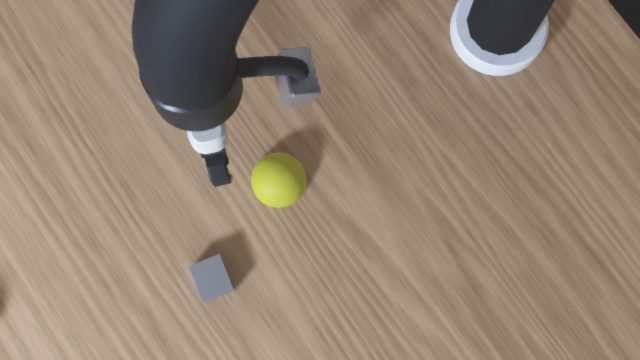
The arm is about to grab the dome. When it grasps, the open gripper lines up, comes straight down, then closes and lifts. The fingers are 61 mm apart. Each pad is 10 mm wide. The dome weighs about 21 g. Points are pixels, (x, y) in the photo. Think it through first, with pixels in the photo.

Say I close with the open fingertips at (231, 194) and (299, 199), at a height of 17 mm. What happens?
Way in: clear.
The fingers overlap it by 4 mm from their tips.
They only catch its edge, so the first finger pushes it aside.
Answer: A finger catches its edge, and pushes it aside.
